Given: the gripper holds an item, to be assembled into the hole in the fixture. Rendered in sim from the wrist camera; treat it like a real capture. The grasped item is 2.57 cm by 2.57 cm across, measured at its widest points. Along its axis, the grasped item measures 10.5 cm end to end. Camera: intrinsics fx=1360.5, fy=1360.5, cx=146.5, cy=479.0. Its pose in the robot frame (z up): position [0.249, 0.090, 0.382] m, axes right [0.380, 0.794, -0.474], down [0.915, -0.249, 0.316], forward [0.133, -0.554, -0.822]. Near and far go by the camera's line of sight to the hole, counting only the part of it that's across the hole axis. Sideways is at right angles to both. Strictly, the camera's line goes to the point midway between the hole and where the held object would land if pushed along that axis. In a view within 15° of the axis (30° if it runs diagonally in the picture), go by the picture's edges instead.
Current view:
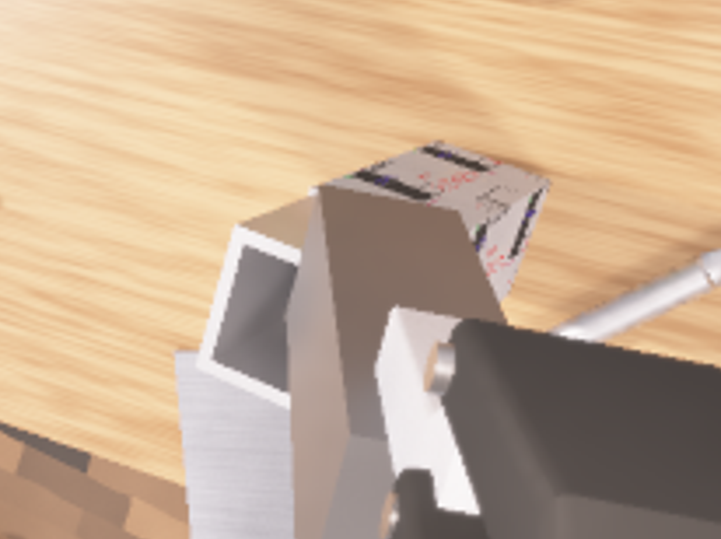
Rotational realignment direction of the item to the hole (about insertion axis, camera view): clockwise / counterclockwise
clockwise
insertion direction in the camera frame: [0.47, -0.32, 0.82]
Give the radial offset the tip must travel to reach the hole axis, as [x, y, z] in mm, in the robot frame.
[5.9, -25.3, 0.0]
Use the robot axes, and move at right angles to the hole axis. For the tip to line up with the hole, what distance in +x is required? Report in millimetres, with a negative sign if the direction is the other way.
5.9
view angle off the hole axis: 26.5°
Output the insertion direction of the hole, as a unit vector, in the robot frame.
[0.00, 0.00, -1.00]
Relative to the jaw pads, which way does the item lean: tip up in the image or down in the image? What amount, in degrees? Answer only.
0.0°
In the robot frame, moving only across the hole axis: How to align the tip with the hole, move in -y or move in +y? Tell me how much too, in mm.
-y, 25.3 mm
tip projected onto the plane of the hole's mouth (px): (385, 255)
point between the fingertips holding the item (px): (428, 478)
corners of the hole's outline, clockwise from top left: (243, 243), (361, 290), (322, 409), (210, 360)
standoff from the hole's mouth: 8.3 mm
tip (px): (370, 264)
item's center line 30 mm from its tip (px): (383, 322)
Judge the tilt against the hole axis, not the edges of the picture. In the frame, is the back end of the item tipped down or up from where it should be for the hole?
down
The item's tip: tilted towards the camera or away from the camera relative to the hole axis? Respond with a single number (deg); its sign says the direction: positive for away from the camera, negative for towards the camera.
16.6
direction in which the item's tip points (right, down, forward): [0.08, -0.46, 0.89]
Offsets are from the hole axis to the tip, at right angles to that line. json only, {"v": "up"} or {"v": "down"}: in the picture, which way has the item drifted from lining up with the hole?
{"v": "up"}
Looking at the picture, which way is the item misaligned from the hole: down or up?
Up
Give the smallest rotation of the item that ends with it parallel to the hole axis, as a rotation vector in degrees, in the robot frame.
[19, -16, 0]
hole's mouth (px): (283, 326)
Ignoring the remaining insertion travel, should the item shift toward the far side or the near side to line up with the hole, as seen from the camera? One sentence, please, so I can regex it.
It should shift toward the far side.
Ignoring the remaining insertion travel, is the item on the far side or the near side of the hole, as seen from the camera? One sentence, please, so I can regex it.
It is on the near side.
